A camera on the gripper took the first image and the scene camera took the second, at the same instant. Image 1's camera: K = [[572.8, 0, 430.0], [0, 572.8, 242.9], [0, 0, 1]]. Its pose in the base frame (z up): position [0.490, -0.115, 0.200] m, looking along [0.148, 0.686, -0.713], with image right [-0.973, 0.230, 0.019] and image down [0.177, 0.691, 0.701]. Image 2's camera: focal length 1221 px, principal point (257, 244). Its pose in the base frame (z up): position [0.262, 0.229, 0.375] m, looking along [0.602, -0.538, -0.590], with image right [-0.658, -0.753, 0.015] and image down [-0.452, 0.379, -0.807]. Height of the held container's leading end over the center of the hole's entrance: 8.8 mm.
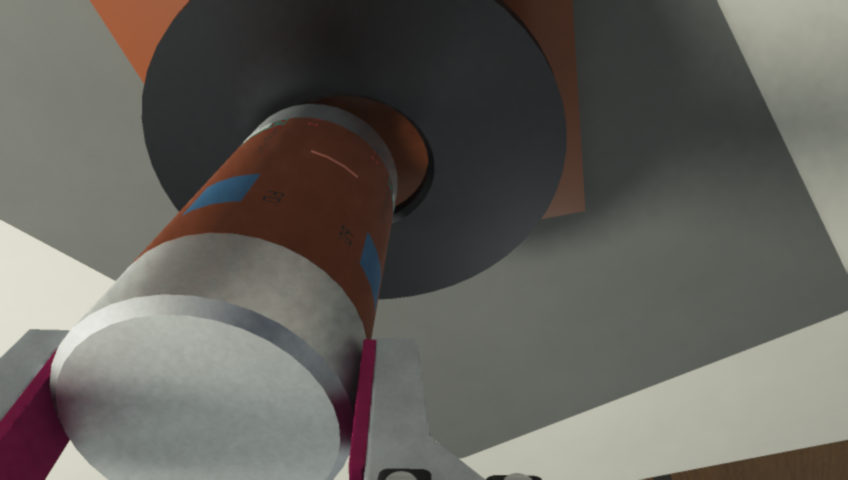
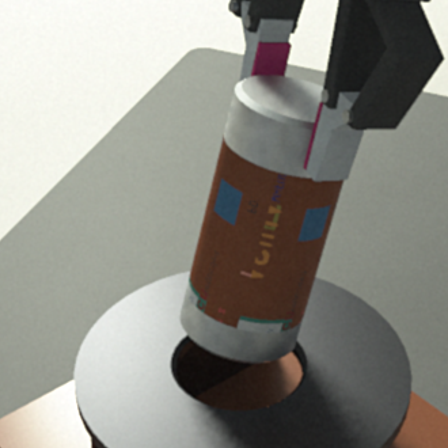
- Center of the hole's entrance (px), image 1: (350, 168)
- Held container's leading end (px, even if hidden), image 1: (321, 178)
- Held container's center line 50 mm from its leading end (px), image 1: (281, 260)
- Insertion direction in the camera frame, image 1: [-0.02, -0.70, 0.71]
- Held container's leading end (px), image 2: (237, 331)
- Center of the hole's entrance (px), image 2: (239, 362)
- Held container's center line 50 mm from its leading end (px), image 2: (266, 222)
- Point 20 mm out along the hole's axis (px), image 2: (239, 324)
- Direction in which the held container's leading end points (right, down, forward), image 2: [-0.23, 0.87, 0.44]
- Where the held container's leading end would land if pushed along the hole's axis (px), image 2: (236, 348)
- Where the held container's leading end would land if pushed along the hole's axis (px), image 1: (324, 161)
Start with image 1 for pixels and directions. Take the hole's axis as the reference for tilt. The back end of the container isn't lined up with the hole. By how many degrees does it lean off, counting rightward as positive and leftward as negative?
-6°
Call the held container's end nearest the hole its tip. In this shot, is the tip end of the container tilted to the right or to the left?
It's tilted to the right.
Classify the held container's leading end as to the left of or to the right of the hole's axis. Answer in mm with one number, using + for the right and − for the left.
-9
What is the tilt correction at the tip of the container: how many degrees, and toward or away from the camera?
15° toward the camera
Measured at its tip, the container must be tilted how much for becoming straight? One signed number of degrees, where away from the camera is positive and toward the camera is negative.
-15°
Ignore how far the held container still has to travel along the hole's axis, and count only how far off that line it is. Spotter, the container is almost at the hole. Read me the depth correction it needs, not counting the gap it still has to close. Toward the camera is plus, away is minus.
-1 mm
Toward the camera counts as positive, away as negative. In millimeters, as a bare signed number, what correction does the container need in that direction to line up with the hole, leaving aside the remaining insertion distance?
-1
